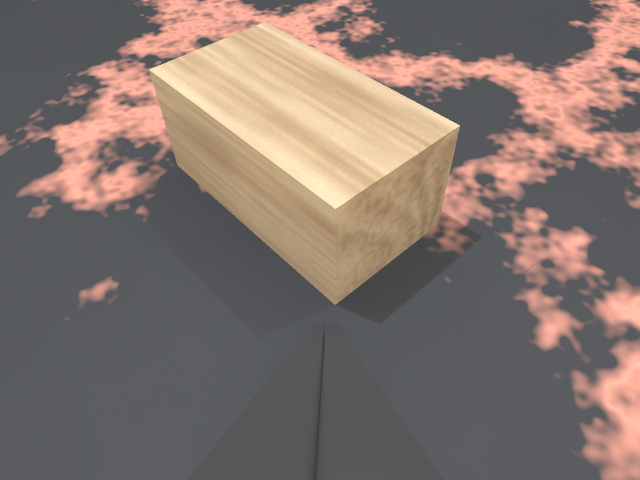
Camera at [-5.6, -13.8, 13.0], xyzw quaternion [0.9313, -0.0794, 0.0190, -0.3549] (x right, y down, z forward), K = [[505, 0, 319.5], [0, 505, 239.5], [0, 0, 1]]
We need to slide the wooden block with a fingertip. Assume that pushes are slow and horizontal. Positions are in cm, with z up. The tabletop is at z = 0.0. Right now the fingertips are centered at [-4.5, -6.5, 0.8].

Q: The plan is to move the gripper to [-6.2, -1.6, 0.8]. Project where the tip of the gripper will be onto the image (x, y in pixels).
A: [250, 218]

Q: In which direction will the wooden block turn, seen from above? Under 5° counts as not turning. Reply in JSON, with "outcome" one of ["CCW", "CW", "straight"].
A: {"outcome": "straight"}

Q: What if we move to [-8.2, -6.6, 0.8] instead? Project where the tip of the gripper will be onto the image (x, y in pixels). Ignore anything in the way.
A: [189, 357]
